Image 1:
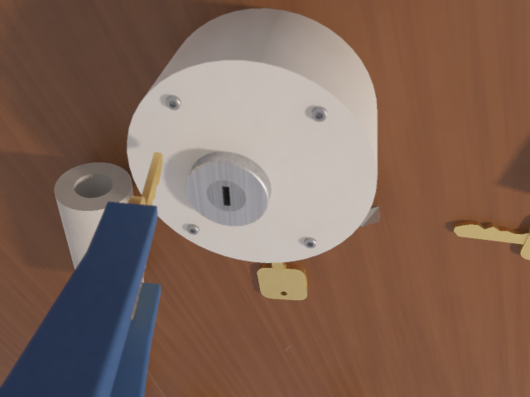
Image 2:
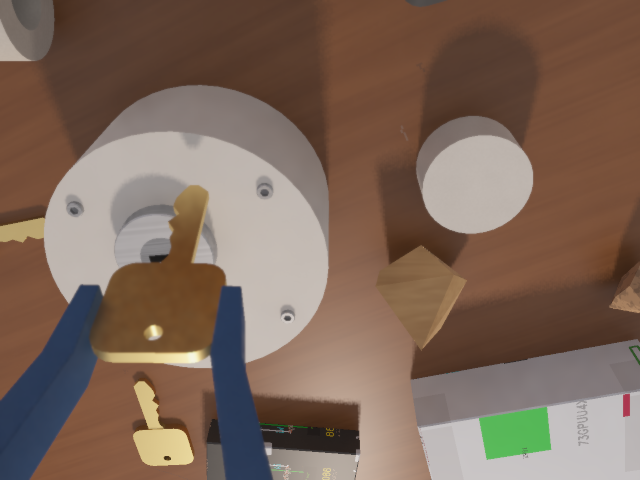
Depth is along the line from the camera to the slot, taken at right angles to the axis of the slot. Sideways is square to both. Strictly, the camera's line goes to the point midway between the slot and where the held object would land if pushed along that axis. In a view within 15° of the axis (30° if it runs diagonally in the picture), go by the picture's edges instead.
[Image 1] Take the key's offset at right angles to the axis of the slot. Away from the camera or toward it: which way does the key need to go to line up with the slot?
away
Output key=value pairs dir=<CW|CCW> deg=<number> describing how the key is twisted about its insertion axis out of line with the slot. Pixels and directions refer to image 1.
dir=CW deg=7
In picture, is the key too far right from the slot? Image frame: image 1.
No
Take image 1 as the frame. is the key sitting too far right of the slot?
no
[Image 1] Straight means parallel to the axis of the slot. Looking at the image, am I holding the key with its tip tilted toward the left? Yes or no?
Yes
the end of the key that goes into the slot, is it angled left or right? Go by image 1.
left
